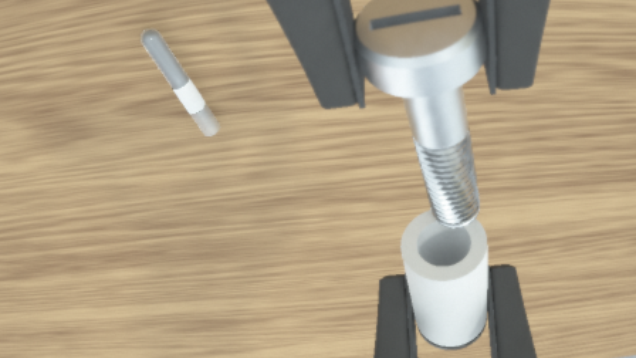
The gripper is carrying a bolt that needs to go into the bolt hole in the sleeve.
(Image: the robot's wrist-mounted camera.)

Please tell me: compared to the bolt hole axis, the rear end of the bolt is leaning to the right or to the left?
left
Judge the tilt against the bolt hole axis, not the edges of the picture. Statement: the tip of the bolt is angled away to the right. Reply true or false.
true
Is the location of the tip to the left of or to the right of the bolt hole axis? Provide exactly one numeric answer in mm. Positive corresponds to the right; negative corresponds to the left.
3.0
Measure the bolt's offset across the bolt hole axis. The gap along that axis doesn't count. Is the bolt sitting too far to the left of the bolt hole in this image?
No
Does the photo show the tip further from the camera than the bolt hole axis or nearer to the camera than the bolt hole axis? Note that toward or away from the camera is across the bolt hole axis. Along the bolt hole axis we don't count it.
further
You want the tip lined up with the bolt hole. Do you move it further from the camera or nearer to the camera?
nearer
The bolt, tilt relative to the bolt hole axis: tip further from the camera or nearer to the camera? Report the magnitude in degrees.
2.1 deg further
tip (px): (455, 208)
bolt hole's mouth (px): (443, 243)
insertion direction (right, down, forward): [0.23, 0.54, 0.81]
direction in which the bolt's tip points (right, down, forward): [0.29, 0.50, 0.81]
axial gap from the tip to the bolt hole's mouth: 1.3 mm
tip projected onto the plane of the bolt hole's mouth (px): (456, 212)
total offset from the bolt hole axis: 7.7 mm
